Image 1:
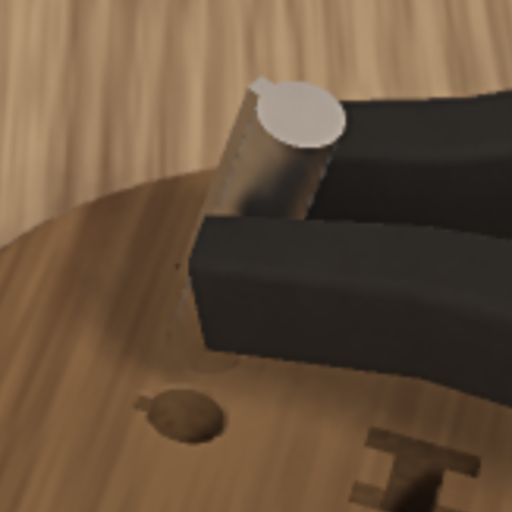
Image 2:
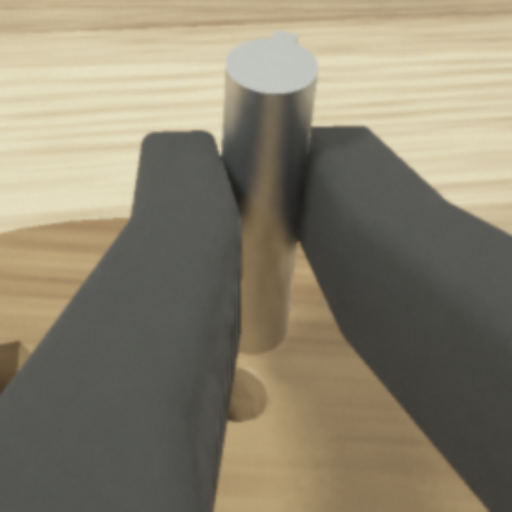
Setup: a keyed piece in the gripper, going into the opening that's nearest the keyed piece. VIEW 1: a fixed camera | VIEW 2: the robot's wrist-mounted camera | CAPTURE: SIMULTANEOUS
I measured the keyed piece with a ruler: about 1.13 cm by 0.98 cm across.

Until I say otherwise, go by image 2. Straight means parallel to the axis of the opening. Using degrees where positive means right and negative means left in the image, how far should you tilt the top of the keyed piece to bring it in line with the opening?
6°
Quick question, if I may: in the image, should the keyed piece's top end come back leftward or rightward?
It should come back 6° rightward.
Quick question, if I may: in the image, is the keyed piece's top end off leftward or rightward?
It is off 6° leftward.
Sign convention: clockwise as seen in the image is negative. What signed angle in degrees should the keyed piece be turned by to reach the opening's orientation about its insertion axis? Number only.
23
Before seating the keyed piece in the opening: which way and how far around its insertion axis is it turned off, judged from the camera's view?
clockwise 23°
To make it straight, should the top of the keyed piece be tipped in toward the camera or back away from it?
It should be tipped 7 degrees back away from the camera.
